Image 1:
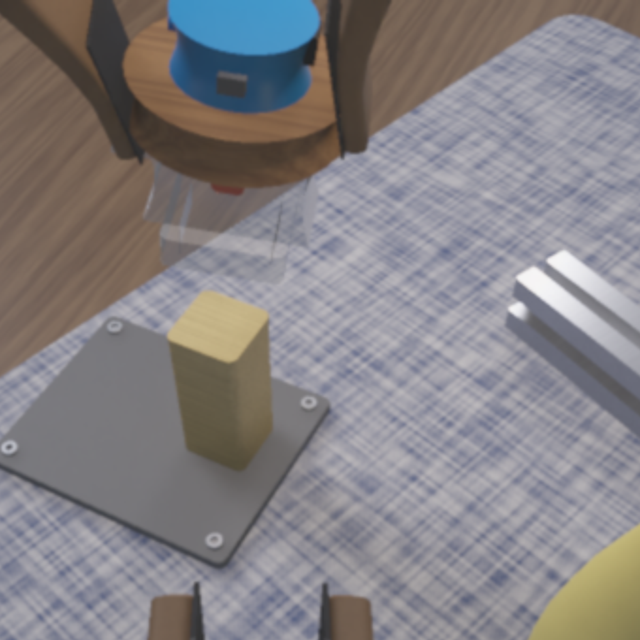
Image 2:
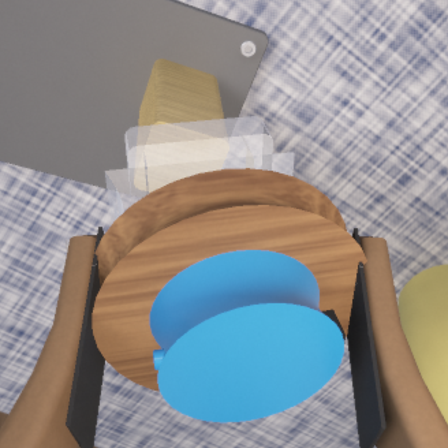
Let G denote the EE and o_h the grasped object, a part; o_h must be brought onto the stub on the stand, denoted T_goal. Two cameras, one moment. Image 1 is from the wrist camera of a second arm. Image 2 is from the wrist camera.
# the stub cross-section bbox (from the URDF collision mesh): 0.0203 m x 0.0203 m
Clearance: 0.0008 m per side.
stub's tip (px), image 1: (218, 325)
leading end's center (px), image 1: (230, 233)
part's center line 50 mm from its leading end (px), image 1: (243, 28)
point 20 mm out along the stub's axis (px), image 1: (211, 262)
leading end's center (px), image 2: (196, 180)
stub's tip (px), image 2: (181, 165)
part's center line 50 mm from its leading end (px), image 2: (248, 351)
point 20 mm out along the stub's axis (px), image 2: (182, 207)
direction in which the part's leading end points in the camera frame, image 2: [-0.20, -0.57, 0.79]
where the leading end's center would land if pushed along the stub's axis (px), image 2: (193, 135)
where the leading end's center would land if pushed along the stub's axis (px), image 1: (236, 303)

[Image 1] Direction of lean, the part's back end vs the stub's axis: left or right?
right

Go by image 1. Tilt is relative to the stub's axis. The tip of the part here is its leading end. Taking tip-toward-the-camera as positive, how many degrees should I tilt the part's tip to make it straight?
4 degrees

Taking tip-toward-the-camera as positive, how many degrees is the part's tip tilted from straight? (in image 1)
-4 degrees

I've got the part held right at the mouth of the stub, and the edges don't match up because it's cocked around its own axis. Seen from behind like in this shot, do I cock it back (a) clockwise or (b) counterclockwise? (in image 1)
a

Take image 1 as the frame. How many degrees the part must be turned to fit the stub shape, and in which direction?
20° clockwise

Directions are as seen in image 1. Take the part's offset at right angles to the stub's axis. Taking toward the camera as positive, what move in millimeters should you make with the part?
7.3 mm

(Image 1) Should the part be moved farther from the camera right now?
No

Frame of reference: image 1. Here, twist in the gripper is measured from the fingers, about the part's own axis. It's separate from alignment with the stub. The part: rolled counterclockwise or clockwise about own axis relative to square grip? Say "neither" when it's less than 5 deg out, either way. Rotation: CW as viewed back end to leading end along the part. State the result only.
neither

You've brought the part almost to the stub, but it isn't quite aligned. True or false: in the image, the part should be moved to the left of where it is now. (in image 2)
True
